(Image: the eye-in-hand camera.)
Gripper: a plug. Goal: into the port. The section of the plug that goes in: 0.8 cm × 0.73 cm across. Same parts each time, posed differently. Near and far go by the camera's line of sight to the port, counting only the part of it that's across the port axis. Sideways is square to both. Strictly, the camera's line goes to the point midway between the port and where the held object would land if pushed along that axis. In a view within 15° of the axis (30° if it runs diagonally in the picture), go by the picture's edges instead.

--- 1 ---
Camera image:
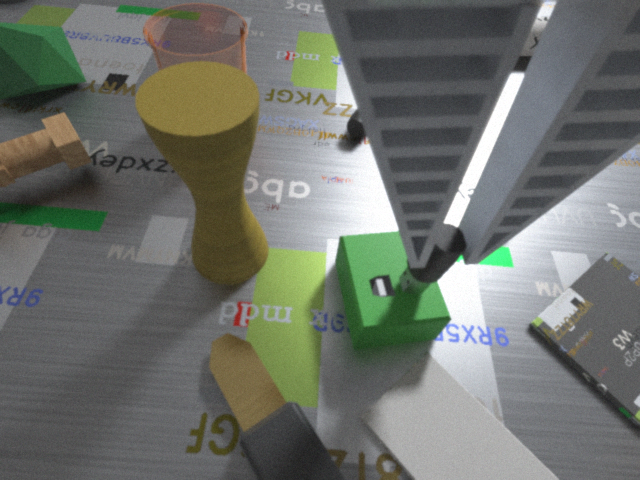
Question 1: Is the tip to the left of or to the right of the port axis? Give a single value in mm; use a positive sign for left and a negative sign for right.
-9
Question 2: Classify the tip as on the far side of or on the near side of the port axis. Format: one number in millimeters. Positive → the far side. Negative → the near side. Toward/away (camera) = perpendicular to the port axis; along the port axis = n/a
5
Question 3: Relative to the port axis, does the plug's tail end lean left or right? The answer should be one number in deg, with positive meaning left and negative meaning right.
-7.5
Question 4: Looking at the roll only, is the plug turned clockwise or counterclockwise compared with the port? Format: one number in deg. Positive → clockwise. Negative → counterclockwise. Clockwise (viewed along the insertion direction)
-1.4
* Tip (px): (409, 284)
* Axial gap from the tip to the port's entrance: 1 mm

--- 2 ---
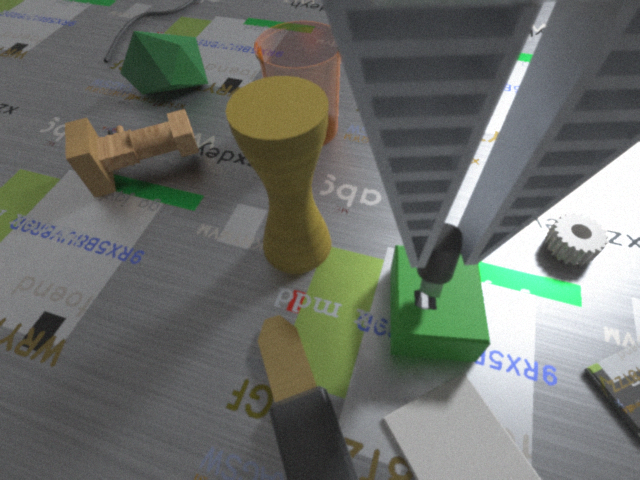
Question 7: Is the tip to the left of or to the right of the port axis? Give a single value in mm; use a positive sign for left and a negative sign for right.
0
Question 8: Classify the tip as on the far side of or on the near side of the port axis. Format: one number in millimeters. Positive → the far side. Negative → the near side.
2
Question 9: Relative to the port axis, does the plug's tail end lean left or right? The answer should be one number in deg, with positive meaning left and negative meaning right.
3.1
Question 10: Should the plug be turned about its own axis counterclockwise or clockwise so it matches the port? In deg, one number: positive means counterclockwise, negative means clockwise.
12.0
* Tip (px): (430, 286)
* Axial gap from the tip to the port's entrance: 6 mm

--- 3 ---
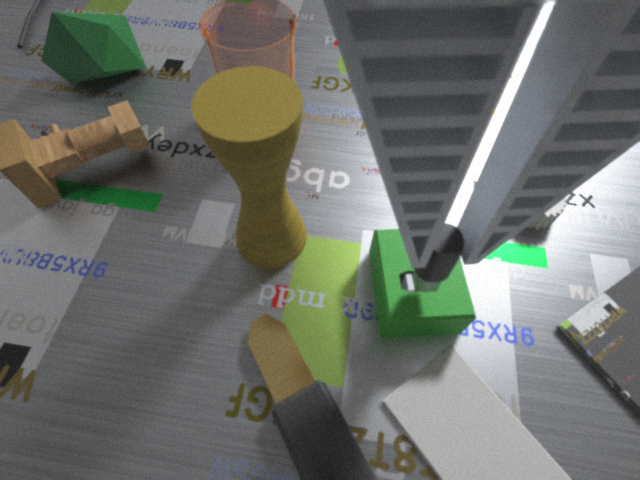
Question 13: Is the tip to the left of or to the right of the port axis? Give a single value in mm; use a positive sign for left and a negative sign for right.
-4
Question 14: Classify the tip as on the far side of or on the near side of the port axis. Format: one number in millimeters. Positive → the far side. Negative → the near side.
-1
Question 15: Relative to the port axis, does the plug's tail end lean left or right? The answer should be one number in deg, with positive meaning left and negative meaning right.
1.2
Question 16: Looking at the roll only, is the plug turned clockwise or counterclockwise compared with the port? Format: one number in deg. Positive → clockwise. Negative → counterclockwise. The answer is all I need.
-0.2
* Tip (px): (423, 282)
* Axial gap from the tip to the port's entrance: 5 mm

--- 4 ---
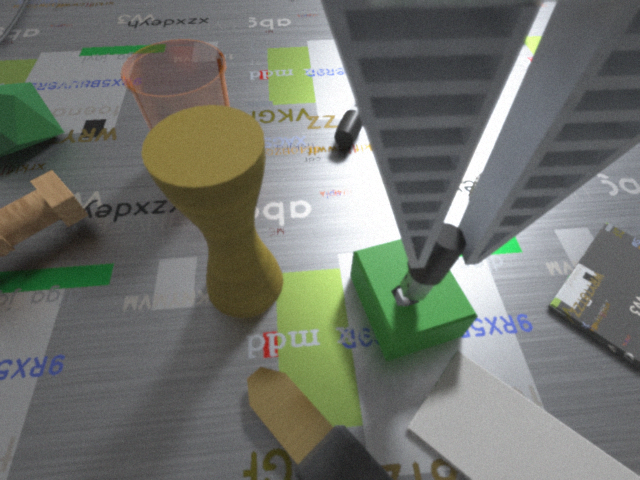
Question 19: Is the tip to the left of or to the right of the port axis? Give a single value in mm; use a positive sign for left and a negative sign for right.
-1
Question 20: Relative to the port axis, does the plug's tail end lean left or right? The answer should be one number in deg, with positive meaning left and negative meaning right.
-8.4
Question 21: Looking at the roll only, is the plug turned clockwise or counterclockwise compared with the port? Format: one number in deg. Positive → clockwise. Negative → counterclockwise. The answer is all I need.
14.5
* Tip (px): (410, 290)
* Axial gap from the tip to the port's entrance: 4 mm

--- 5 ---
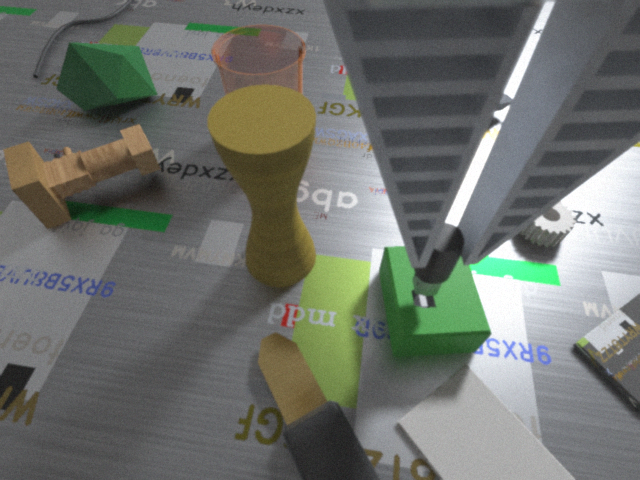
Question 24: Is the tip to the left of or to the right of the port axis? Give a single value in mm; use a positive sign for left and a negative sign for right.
2
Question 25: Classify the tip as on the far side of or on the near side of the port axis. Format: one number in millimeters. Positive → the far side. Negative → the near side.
0
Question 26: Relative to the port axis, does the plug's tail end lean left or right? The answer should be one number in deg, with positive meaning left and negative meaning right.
0.0
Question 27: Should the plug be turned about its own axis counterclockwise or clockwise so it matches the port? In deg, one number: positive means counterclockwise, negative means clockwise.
0.0
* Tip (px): (423, 286)
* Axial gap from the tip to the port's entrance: 7 mm

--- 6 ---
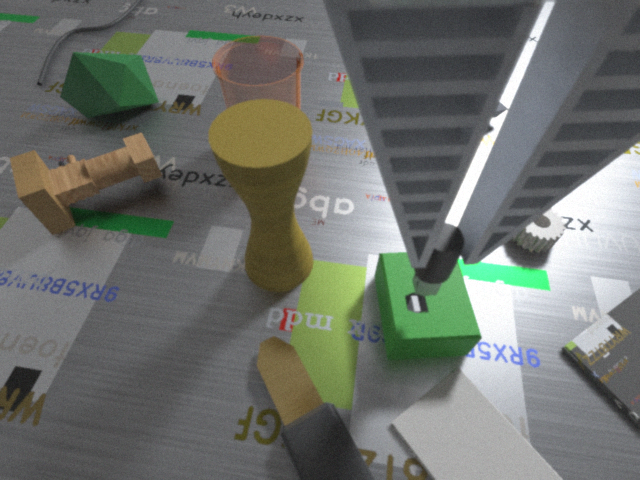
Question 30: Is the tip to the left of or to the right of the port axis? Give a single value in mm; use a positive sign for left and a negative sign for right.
0
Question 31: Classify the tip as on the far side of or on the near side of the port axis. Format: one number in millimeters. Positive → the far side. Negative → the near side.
0
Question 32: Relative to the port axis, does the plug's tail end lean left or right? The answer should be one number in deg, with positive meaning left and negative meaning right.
0.0
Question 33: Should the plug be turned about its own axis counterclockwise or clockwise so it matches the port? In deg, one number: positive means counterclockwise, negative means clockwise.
0.0
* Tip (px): (423, 286)
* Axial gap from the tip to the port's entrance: 13 mm

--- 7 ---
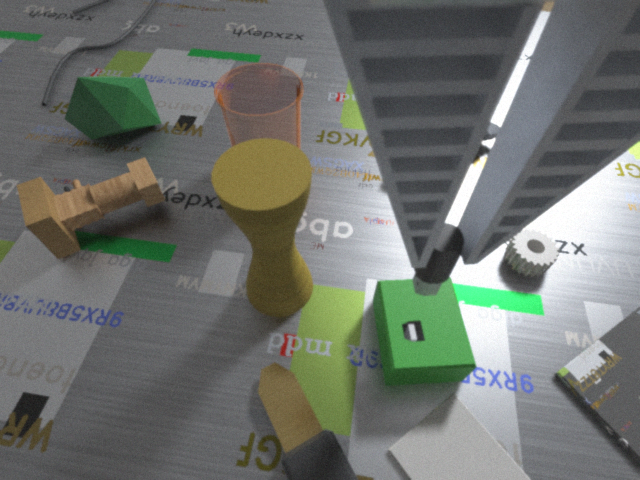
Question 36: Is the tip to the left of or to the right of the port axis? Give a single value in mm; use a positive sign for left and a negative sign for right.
3
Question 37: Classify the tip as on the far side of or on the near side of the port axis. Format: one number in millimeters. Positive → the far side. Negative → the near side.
6
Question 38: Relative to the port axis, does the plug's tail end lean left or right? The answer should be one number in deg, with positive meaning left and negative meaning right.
0.0
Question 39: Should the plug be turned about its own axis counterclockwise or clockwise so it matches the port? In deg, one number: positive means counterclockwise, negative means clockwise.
0.0
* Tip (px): (423, 286)
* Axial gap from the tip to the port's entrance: 24 mm

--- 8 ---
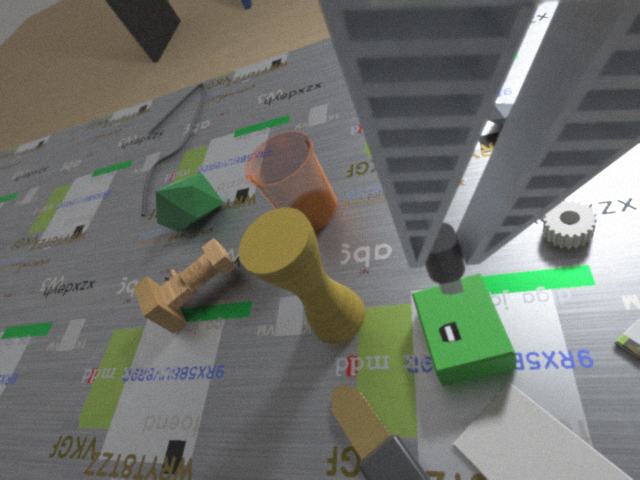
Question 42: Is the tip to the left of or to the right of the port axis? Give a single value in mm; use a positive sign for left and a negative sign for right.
-6
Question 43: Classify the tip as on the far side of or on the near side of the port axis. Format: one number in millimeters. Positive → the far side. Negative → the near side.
0
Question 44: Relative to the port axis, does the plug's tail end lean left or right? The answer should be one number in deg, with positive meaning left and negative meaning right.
0.0
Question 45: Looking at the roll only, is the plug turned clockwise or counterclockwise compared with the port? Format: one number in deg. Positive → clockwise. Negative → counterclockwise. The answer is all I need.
3.9
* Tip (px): (450, 285)
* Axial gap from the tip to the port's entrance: 40 mm
